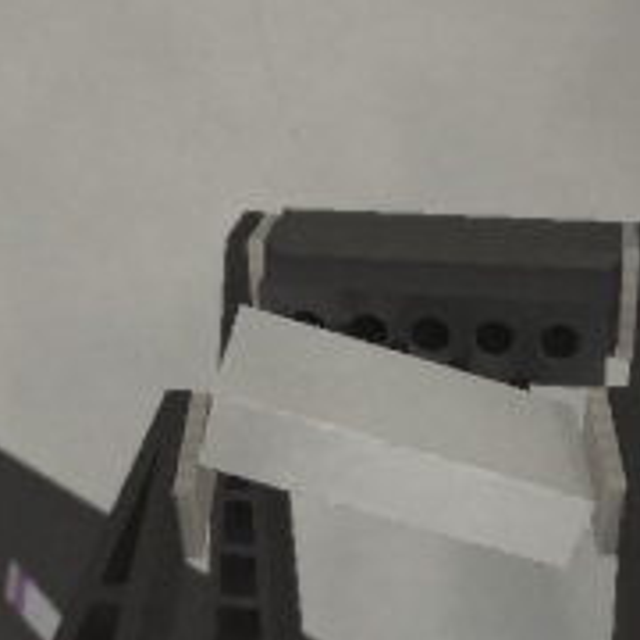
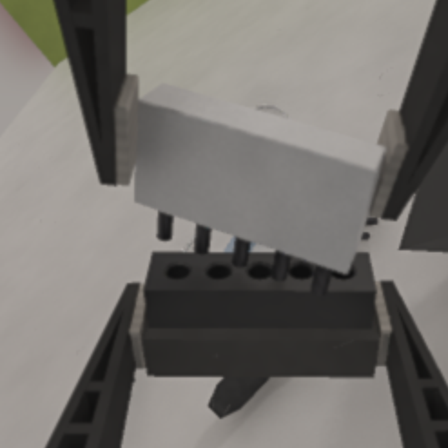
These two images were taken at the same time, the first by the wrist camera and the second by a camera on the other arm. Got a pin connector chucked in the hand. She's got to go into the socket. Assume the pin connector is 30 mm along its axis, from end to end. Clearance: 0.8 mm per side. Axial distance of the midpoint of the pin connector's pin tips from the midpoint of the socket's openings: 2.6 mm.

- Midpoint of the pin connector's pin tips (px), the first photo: (397, 351)
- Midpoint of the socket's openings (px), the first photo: (430, 337)
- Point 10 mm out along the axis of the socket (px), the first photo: (420, 376)
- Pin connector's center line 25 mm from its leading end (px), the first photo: (398, 461)
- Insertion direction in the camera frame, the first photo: [0.16, -0.44, 0.88]
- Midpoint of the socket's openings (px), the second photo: (259, 270)
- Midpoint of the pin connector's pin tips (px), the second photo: (239, 262)
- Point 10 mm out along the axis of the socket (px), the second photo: (259, 228)
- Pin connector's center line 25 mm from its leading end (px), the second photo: (257, 147)
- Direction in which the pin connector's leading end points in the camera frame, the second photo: [-0.14, 0.80, 0.58]
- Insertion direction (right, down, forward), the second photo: [0.01, 0.80, 0.59]
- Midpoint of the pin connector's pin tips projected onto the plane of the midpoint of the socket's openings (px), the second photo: (239, 273)
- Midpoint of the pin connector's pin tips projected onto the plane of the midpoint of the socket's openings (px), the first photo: (399, 341)

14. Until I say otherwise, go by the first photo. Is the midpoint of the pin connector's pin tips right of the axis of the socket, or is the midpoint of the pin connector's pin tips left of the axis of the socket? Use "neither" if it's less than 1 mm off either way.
Left

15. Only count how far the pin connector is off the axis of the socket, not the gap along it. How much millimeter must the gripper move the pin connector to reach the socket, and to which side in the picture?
3.5 mm to the right

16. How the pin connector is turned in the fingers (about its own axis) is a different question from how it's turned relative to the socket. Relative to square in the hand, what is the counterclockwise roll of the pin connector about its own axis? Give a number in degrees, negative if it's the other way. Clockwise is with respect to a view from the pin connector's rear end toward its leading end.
-20

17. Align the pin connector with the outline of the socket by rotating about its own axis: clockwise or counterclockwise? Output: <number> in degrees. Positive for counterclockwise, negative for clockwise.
20

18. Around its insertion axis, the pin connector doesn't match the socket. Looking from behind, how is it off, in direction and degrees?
Clockwise by 20°

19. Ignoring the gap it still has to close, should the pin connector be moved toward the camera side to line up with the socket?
Yes

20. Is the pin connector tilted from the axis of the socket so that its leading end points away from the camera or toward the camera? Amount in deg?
Away, 2 degrees

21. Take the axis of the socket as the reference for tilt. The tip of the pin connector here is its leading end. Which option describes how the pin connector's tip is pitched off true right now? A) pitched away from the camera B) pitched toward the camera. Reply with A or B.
A

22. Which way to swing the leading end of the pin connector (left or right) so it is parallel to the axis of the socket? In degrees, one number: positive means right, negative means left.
8

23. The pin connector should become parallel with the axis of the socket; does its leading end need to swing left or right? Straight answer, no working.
Right
